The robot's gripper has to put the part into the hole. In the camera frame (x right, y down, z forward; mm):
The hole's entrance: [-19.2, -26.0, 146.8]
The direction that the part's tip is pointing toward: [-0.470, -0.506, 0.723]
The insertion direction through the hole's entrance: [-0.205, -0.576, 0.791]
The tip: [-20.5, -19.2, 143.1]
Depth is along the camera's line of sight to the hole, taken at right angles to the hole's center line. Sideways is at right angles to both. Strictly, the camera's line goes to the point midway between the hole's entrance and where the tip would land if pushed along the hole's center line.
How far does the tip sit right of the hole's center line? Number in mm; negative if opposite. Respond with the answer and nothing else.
-3.1
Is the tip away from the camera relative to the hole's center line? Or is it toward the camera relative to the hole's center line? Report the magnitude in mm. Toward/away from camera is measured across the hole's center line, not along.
Away, 3.1 mm
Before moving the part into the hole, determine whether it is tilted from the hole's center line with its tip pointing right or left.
Left
